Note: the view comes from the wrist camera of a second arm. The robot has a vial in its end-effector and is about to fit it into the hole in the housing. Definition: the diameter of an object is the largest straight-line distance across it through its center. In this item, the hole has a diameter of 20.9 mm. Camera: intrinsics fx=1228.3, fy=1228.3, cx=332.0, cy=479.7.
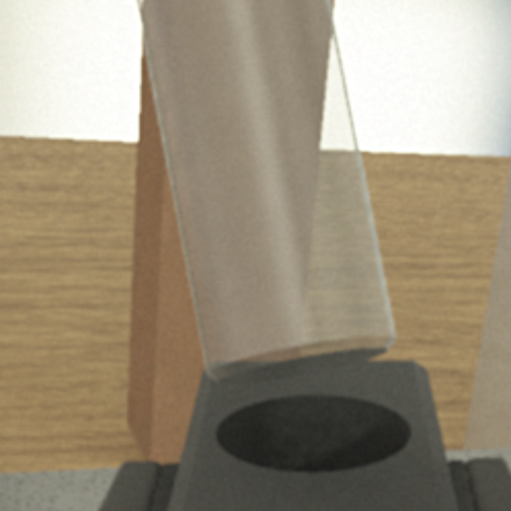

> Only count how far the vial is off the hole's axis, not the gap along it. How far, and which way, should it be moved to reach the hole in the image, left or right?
1 mm right
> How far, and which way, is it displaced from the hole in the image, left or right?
1 mm left
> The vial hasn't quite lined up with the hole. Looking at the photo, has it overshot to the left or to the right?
It has overshot to the left.
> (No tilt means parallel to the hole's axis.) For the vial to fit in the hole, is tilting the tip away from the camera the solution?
Yes
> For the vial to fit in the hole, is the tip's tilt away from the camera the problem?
No
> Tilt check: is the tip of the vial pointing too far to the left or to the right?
right
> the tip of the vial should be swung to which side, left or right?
left
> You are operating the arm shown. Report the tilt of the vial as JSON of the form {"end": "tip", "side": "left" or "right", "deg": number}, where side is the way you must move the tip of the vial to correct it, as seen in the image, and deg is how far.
{"end": "tip", "side": "left", "deg": 10}
